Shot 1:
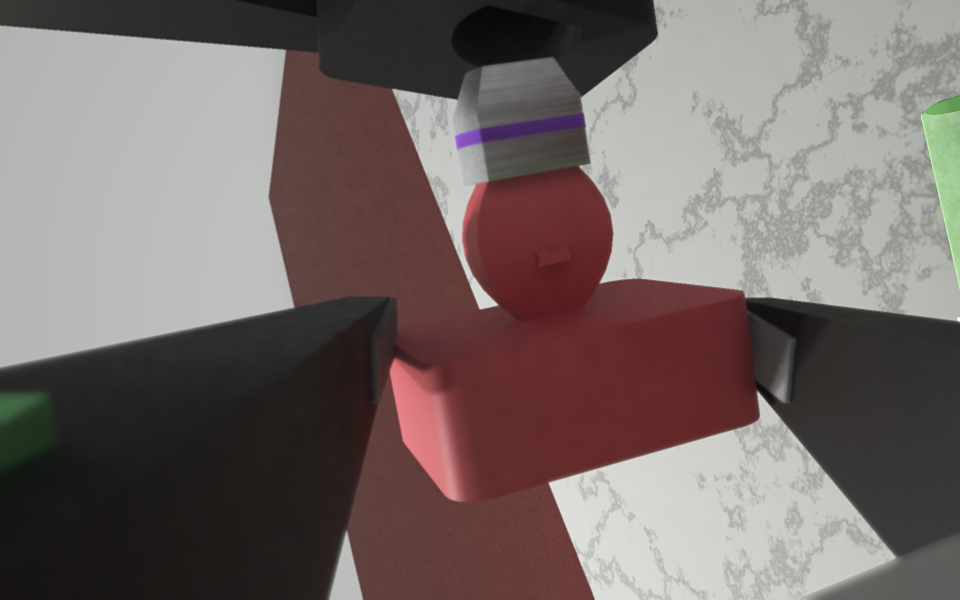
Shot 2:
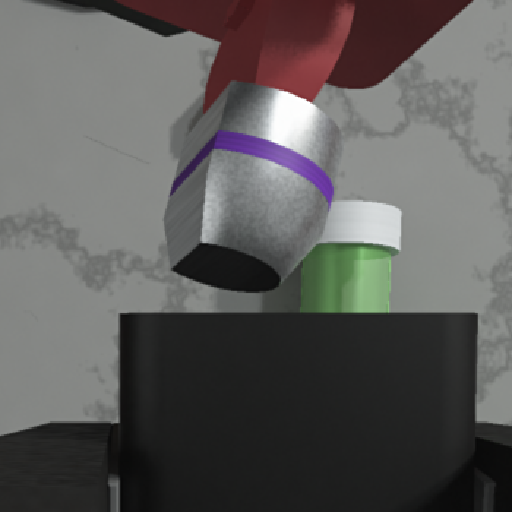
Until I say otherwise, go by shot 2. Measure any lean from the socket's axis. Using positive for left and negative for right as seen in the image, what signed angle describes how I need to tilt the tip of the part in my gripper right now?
-14°
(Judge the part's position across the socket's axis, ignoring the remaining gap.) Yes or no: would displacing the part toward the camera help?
No
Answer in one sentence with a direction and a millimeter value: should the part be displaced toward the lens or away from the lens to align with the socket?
It should be displaced 2.0 mm away from the lens.
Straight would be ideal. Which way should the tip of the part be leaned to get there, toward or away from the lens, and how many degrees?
Away from the lens, 16°
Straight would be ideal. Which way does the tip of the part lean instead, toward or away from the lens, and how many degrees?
Toward the lens, 16°
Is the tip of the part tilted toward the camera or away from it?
toward
